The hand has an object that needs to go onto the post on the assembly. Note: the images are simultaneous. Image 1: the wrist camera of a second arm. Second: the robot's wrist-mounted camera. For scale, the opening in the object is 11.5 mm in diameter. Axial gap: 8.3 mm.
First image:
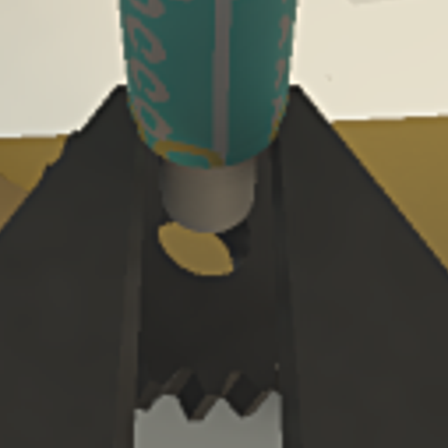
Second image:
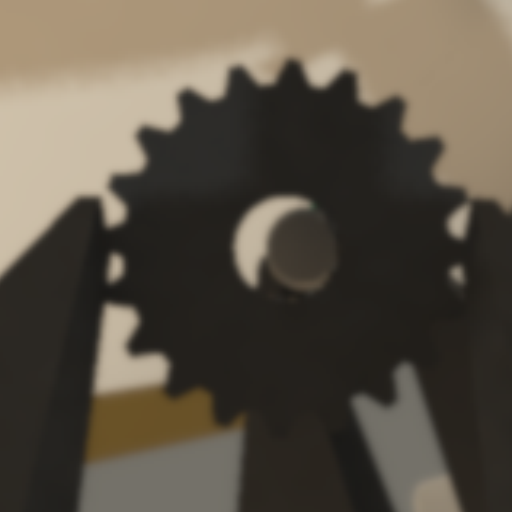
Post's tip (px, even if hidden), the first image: (207,196)
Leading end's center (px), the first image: (204,232)
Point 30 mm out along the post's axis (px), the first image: (207,304)
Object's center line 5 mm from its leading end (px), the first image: (193,252)
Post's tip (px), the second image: (302,248)
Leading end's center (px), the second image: (286,248)
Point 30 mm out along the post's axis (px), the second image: (214,244)
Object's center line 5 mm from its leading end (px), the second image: (286,246)
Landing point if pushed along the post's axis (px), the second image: (305,248)
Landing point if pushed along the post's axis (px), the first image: (204,197)
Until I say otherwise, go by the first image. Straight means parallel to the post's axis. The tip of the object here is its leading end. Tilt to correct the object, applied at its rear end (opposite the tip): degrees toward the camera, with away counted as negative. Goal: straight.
-4°
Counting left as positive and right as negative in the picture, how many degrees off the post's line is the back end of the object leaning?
16°
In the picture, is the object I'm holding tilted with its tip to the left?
No
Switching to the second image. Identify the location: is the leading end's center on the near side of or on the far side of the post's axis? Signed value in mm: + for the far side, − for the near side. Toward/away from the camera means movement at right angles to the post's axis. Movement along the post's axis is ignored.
-0.4
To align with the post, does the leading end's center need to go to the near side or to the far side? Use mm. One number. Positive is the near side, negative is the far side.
-0.4
